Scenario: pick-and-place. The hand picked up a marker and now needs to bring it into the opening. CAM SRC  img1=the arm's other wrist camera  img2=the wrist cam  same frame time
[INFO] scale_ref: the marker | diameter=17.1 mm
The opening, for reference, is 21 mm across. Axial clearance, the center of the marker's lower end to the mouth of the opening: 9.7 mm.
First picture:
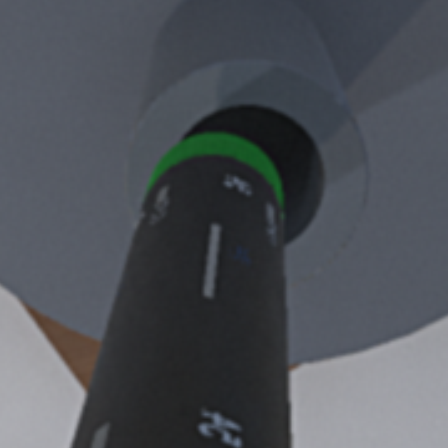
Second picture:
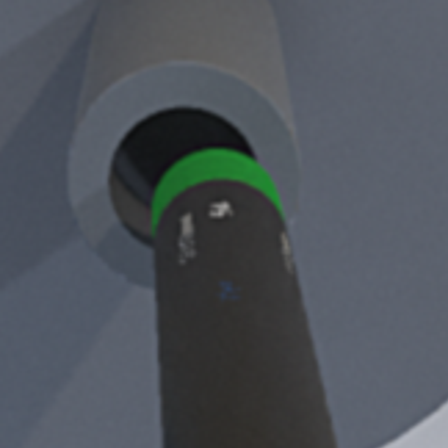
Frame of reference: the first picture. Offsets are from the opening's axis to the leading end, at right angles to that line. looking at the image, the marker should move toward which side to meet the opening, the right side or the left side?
the right side
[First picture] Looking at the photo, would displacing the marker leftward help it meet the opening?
No
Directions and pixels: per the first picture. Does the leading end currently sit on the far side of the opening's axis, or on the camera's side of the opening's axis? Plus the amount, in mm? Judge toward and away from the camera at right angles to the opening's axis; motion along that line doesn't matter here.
Camera's side, 0.9 mm
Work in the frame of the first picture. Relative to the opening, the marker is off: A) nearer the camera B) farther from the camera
A
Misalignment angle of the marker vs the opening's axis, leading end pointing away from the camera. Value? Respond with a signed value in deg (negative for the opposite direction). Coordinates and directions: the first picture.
1
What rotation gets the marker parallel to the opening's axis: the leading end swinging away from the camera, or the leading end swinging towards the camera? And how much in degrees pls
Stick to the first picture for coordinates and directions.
Towards, 1°
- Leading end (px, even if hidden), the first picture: (214, 197)
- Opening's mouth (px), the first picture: (246, 182)
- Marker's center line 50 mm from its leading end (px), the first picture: (197, 337)
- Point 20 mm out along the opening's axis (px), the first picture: (249, 226)
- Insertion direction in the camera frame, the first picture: [0.06, -0.37, 0.93]
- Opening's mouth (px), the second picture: (184, 183)
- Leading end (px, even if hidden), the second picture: (215, 210)
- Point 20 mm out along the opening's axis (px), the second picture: (183, 235)
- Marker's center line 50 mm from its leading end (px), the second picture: (238, 374)
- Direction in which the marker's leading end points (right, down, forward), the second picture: [-0.03, -0.57, 0.82]
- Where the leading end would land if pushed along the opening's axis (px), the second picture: (214, 186)
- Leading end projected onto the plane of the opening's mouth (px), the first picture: (214, 177)
